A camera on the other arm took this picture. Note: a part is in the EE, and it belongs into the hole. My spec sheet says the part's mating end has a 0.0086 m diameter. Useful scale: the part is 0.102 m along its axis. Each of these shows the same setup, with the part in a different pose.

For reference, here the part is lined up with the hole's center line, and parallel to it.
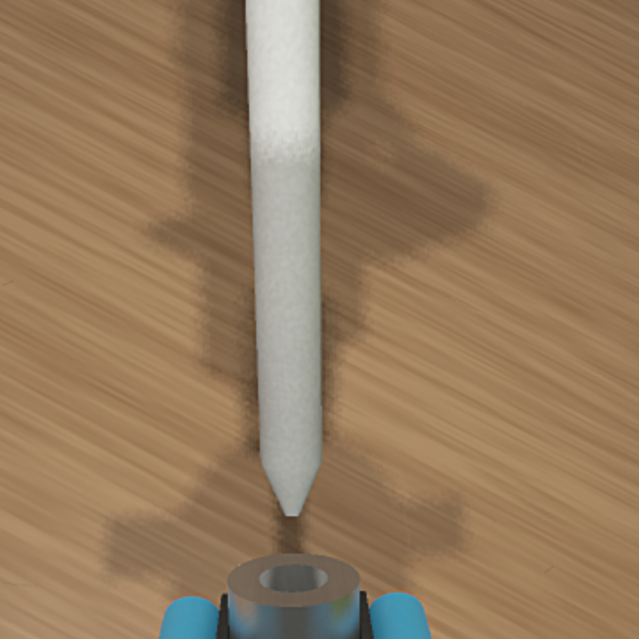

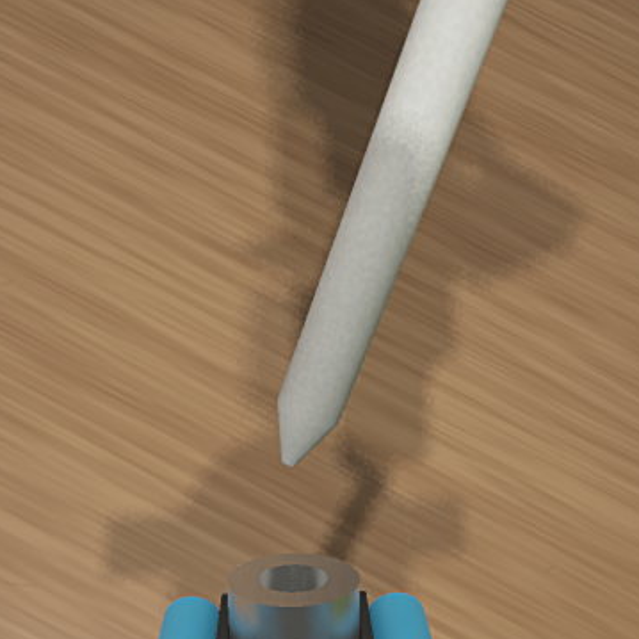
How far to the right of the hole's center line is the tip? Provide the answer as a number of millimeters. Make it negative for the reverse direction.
-0.3
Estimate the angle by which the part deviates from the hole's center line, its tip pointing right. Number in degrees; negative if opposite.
-20
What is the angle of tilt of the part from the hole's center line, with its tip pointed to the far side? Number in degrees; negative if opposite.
+8
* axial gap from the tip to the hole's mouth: 18.5 mm

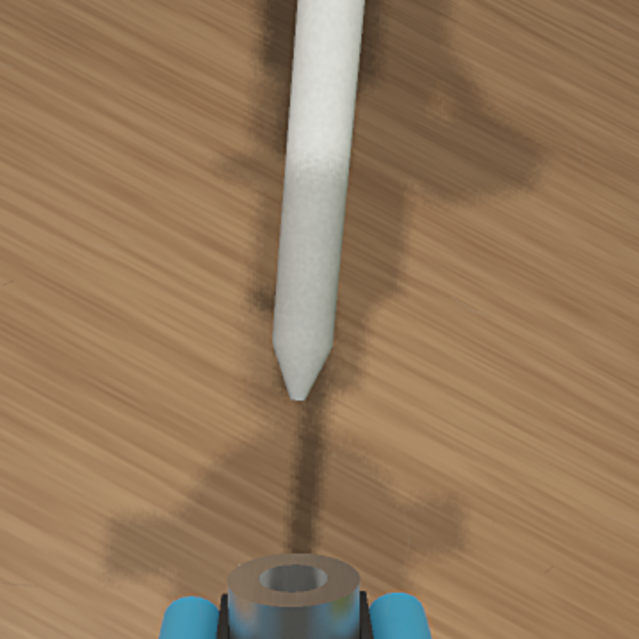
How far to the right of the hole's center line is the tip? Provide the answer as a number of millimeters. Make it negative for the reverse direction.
+1.1
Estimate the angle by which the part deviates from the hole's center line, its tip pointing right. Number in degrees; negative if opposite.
-6
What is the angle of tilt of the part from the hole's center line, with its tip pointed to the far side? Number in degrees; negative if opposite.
-5
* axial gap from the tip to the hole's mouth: 25.4 mm

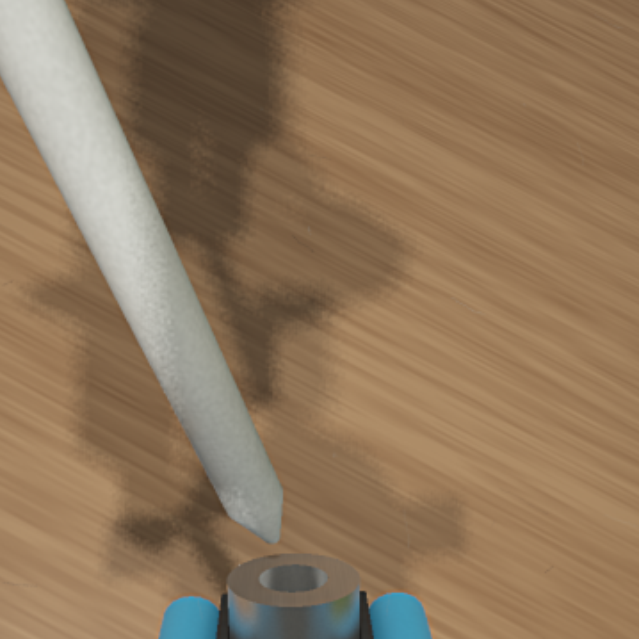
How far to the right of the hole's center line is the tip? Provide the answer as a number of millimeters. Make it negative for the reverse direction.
-2.8
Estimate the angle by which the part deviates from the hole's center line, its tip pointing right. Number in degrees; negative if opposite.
+18
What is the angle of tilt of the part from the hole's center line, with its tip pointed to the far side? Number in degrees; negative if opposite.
+21
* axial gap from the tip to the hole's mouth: 5.3 mm

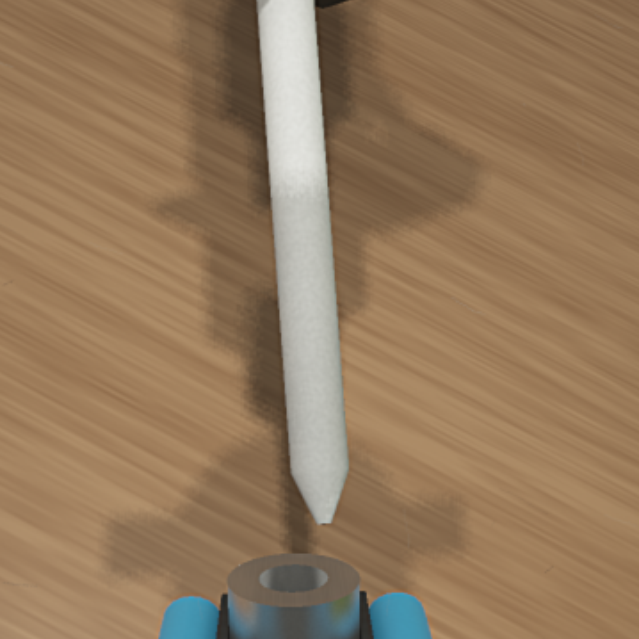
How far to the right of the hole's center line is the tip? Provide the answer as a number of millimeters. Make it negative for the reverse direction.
+4.6
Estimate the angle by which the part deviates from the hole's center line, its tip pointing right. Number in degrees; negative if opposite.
+3
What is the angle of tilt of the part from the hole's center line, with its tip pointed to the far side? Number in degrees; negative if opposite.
-21
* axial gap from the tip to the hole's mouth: 7.6 mm

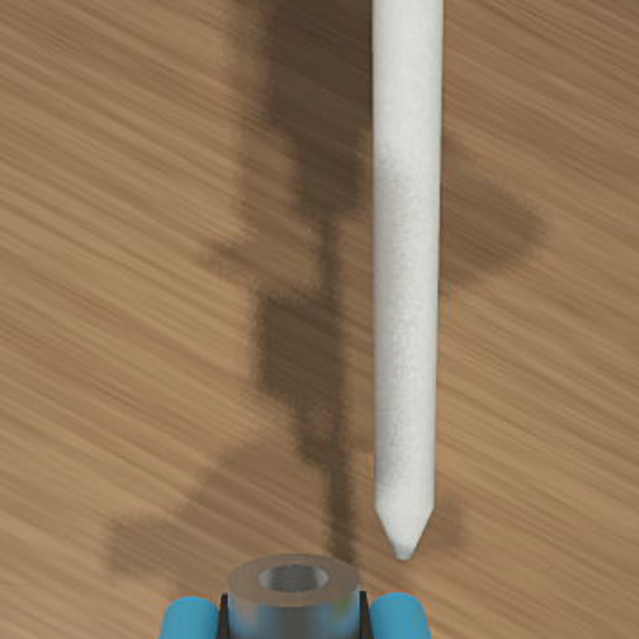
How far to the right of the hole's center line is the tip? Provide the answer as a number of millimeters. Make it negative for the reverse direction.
+16.1
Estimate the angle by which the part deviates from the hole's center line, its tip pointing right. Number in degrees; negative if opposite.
+1
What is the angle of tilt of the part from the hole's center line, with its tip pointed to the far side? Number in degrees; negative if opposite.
-4
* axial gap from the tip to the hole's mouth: 2.8 mm
